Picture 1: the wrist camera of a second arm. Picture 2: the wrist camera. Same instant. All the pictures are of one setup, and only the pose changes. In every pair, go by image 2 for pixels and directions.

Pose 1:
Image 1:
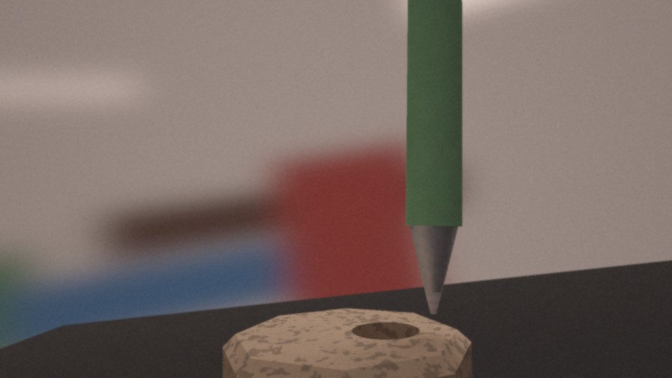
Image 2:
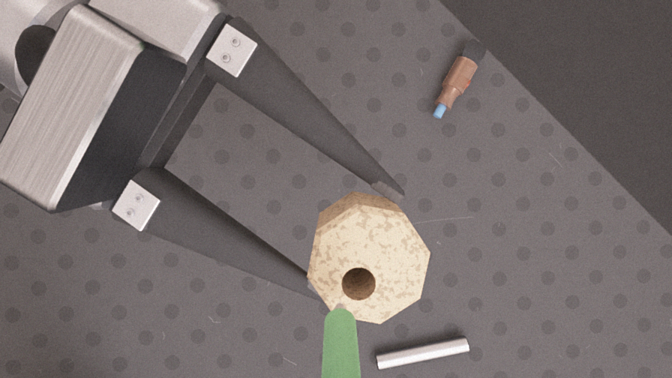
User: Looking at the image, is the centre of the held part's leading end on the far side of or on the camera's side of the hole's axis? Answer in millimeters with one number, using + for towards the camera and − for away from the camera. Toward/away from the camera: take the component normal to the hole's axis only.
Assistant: -5
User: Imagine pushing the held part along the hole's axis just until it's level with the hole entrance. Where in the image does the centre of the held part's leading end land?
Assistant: (339, 298)

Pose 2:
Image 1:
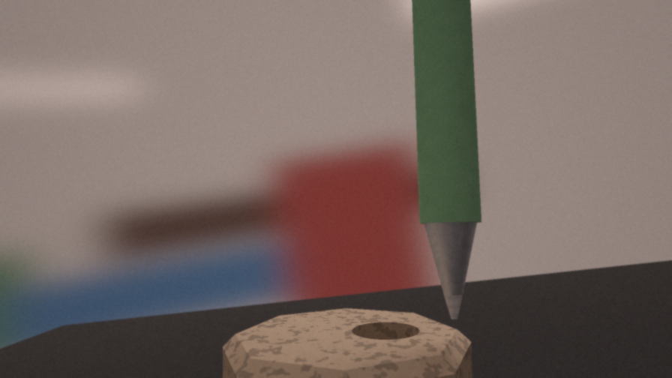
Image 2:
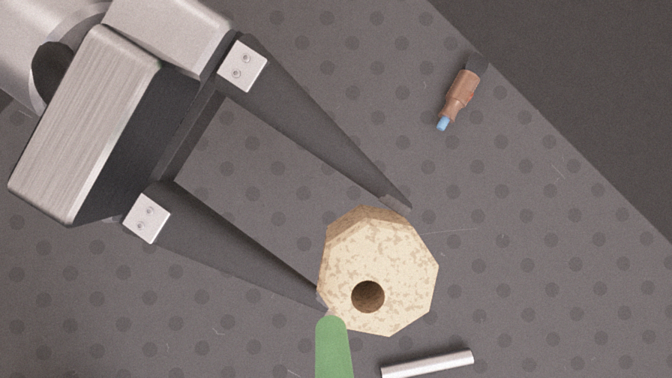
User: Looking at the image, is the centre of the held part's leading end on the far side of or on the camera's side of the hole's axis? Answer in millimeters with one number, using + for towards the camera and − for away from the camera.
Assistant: -3
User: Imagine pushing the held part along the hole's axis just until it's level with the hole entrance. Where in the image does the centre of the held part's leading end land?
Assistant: (329, 306)

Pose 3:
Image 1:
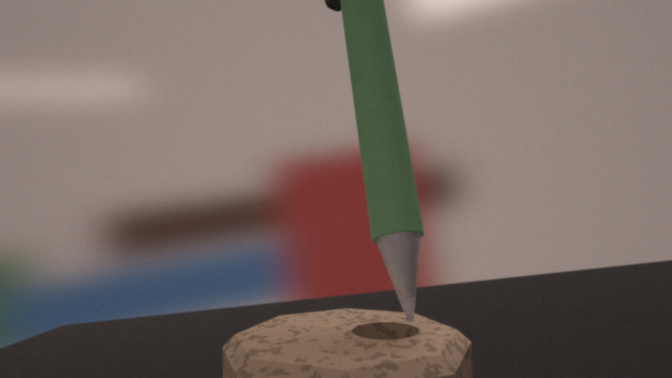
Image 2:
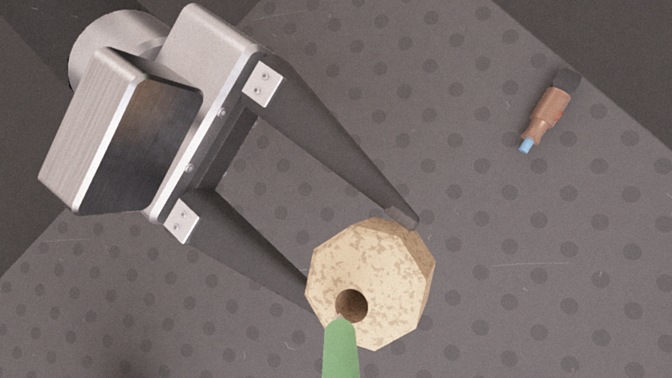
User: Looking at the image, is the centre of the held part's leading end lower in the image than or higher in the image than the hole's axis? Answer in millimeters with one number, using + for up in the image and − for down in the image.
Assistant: -3
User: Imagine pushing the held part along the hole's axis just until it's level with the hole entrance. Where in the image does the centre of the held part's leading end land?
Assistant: (341, 313)

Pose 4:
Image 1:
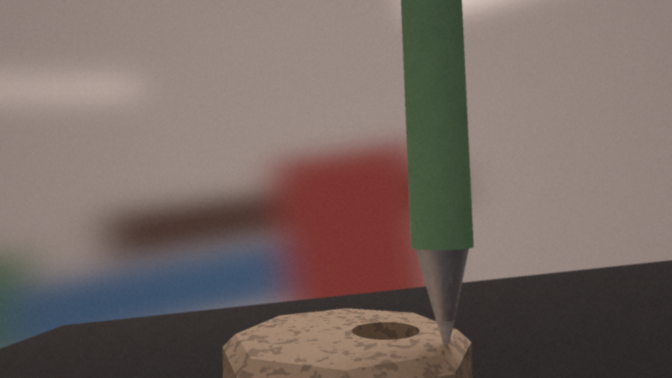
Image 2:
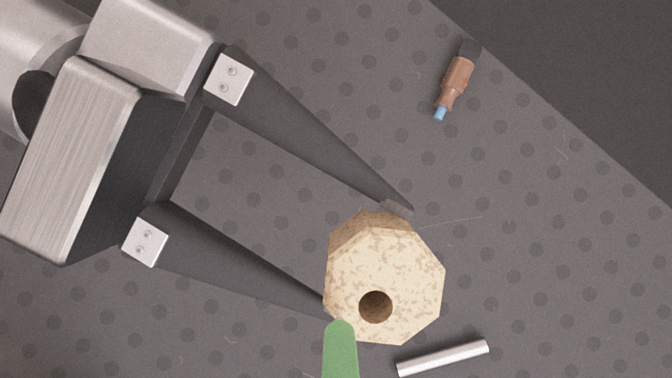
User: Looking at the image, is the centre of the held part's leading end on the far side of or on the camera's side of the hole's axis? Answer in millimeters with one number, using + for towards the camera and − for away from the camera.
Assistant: -2
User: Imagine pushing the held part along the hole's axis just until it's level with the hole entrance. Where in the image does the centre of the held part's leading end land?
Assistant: (339, 316)

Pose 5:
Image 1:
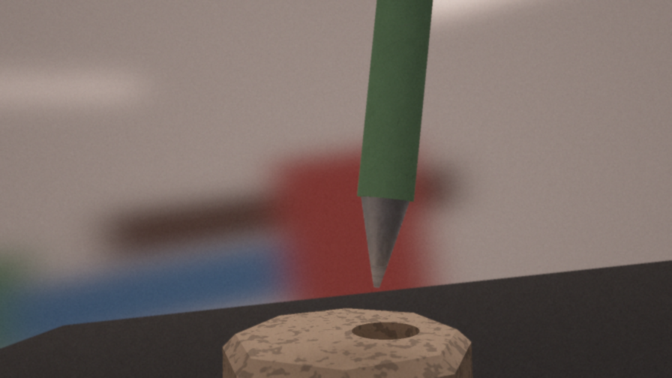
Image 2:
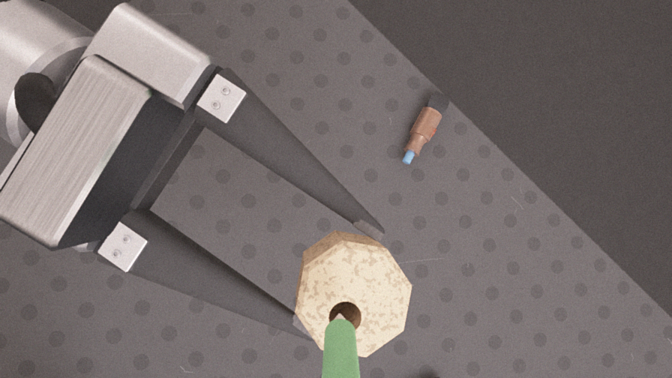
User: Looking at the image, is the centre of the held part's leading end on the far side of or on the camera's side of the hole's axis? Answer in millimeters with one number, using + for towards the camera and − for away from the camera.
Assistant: +5
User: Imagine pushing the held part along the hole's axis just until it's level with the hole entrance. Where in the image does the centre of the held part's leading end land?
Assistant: (337, 308)

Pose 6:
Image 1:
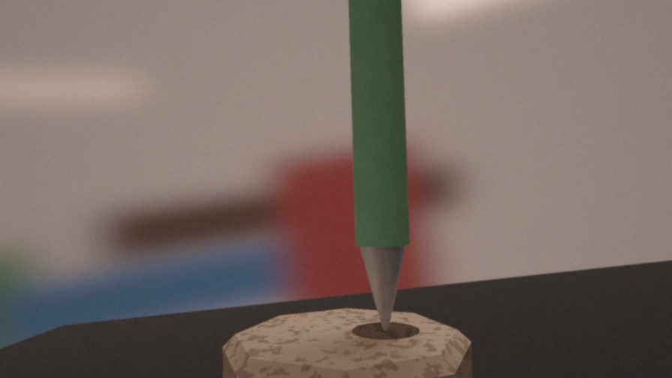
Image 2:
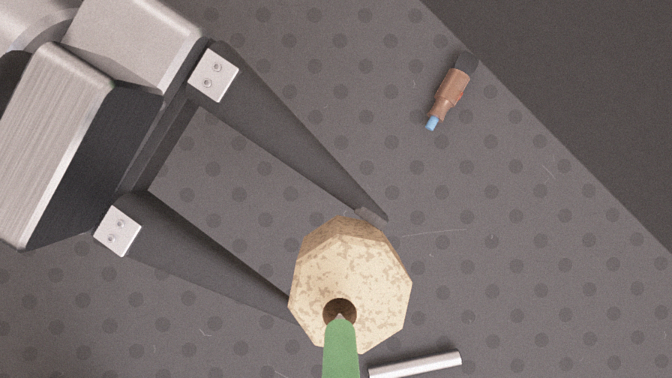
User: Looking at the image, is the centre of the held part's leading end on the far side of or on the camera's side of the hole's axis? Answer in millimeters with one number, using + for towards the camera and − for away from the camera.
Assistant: 0
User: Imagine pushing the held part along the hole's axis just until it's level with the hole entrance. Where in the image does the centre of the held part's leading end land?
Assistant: (339, 314)
